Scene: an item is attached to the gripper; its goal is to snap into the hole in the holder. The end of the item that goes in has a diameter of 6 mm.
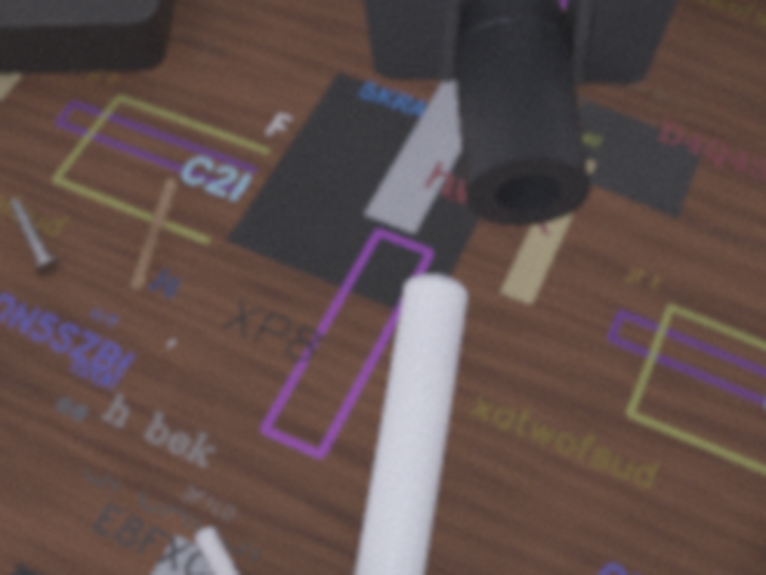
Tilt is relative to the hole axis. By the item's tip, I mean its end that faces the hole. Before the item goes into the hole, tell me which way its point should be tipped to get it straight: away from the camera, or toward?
Away
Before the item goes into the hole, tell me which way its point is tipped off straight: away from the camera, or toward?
Toward
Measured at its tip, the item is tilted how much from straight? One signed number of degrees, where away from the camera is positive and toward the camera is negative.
-7°
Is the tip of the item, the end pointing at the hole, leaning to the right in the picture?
Yes
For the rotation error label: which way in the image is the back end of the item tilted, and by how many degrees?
Left, 12°
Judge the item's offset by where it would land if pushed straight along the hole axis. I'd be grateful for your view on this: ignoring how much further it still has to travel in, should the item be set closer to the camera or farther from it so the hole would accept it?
farther
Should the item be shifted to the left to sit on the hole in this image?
No
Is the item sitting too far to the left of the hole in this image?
Yes
